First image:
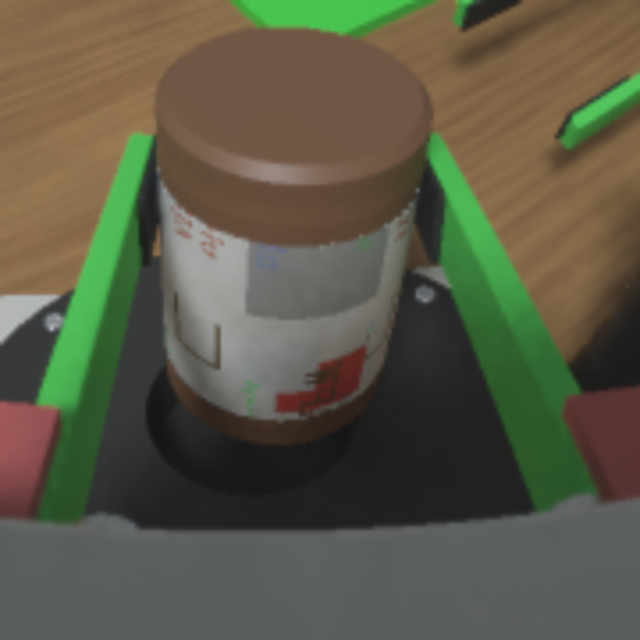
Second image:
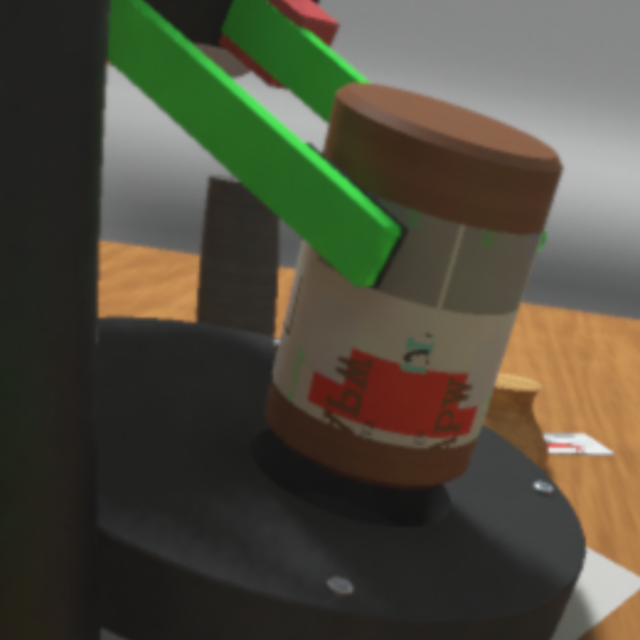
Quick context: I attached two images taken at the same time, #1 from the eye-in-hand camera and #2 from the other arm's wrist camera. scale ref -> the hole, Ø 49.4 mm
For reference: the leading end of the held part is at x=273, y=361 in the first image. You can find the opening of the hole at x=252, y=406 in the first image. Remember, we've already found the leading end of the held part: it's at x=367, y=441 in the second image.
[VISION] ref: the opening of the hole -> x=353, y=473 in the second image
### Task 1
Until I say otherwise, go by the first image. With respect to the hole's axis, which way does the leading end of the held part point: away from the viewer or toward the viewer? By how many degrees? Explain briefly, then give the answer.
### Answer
Leading end at x=273, y=361
50 mm back along its center line: x=287, y=193
If it were straight, that would be at x=275, y=189
The difference has a component of 4.4 px toward the viewer
At about 3.28 px/mm, that's 4.4 / 3.28 = 1.3 mm
Its rear end leans asin(1.3 / 50) = 1° that way, so its leading end points away from the viewer
Answer: 1° away
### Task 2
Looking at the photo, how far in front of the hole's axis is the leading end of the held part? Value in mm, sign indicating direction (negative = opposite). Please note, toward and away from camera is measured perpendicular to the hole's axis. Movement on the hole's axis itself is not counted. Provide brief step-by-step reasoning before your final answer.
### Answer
The first image: leading end at x=273, y=361, hole at x=252, y=406
The second image: leading end at x=367, y=441, hole at x=353, y=473
Let g be the gap along the axis, d the offset away from the first image's camera, and s the offset to the right in the first image
s ≈ 4.9 mm
In the first image it looks 10.2 mm out along the axis: 0.6 g + 0.8 d - 0.02 s = 10.2
In the second image it looks 8.0 mm out along the axis: 0.92 g - 0.22 d - 0.33 s = 8.0
Solving: g = 11.5 mm, d = 4.3 mm
Answer: -4.3
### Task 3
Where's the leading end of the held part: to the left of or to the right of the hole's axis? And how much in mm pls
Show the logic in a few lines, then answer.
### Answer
Leading end at x=273, y=361, hole at x=252, y=406
Gap along the axis ≈ 11.5 mm
Pushed straight in, it lands at x=273, y=392
Its miss has a component of 21.3 px to the right
Scale that way ≈ 4.31 px/mm
Offset = 21.3 / 4.31 = 4.9 mm
Answer: 4.9 mm right
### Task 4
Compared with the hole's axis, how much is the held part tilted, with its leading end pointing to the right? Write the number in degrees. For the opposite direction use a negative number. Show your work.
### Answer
Leading end at x=273, y=361
50 mm back along its center line: x=287, y=193
If it were straight, that would be at x=275, y=189
The difference has a component of 12.1 px to the right
At about 5.36 px/mm, that's 12.1 / 5.36 = 2.3 mm
Its rear end leans asin(2.3 / 50) = 3° that way, so its leading end points to the left
Answer: -3
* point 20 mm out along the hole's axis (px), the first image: x=251, y=351
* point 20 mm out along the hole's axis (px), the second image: x=377, y=398
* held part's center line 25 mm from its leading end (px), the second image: x=394, y=341
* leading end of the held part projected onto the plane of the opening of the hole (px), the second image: x=353, y=484
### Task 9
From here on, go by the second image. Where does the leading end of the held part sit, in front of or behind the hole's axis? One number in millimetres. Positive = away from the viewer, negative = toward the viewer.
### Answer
-6.4
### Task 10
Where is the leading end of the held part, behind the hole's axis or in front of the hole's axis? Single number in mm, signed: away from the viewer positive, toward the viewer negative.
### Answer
-6.4
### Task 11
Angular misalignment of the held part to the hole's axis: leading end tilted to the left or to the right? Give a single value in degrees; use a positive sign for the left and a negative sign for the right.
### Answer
-3
